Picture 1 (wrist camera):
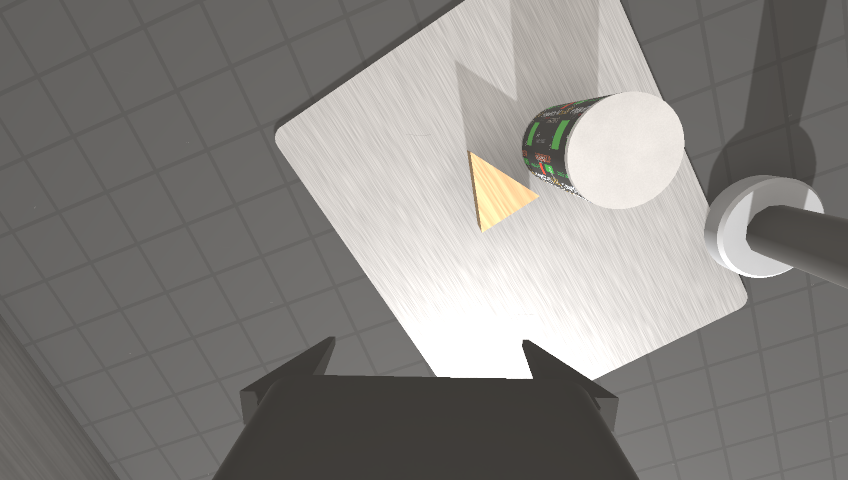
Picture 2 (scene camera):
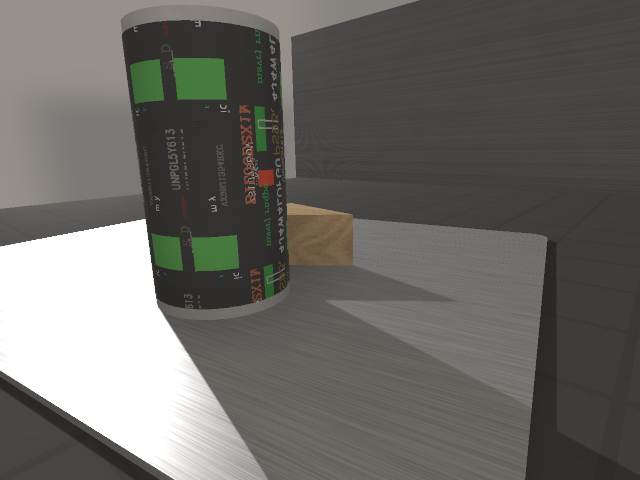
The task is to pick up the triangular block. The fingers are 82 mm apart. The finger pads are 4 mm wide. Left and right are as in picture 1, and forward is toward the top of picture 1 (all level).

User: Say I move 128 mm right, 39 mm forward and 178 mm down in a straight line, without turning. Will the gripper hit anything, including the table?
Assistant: Yes.
